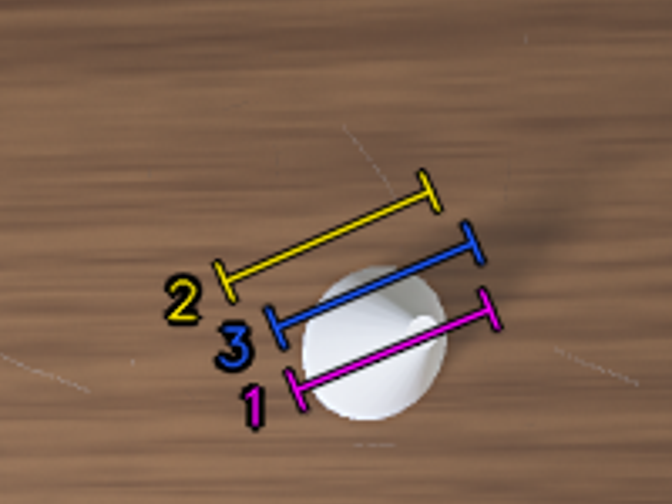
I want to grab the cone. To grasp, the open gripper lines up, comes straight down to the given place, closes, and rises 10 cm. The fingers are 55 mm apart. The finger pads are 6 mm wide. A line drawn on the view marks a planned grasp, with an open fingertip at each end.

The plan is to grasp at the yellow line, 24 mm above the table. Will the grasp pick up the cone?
No.
